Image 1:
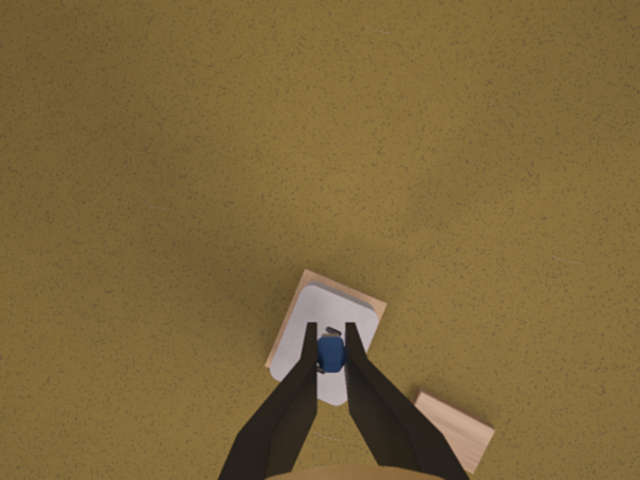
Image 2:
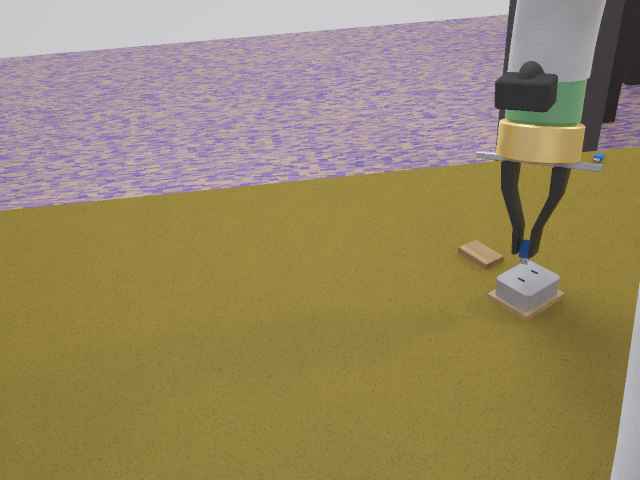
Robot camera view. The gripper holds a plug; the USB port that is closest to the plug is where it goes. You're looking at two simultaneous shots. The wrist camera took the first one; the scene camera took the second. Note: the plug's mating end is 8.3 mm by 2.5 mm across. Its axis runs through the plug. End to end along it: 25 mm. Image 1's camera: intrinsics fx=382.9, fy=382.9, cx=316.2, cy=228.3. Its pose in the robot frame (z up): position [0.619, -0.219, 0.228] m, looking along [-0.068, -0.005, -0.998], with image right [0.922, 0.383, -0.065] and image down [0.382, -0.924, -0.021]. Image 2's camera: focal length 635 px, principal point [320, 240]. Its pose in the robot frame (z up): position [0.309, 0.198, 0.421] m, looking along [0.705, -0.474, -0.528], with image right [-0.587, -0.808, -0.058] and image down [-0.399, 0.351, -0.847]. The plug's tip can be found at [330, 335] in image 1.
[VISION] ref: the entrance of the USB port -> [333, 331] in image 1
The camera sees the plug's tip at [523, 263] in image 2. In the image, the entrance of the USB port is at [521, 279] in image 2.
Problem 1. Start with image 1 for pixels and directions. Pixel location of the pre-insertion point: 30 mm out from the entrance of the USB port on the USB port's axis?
[332, 348]
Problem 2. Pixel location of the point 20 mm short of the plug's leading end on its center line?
[331, 360]
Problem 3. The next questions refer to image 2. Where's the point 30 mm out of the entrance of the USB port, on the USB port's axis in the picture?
[524, 255]
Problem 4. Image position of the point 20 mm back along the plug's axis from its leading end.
[526, 244]
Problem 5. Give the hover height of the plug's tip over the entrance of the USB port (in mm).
22 mm
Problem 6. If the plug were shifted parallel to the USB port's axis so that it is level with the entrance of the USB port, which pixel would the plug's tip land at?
[521, 281]
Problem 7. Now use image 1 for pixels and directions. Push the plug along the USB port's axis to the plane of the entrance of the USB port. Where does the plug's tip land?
[331, 324]
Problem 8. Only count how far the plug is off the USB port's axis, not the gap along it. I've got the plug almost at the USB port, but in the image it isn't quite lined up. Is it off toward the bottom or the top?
top
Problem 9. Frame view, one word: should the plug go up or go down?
down
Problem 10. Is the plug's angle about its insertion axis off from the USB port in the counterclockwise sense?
Yes.
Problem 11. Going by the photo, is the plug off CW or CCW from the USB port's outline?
It's off 22° CCW.
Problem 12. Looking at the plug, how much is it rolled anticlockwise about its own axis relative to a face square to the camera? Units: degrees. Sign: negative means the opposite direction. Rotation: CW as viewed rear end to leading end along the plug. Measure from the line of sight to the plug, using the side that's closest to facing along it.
-4
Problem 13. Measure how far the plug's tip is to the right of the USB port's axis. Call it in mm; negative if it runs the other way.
-1
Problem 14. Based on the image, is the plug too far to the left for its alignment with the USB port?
Yes
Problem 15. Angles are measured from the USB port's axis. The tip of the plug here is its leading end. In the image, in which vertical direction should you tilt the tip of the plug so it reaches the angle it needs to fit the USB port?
Down
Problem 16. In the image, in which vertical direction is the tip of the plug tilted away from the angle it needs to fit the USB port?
Up
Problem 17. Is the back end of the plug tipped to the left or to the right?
right
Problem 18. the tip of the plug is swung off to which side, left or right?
left
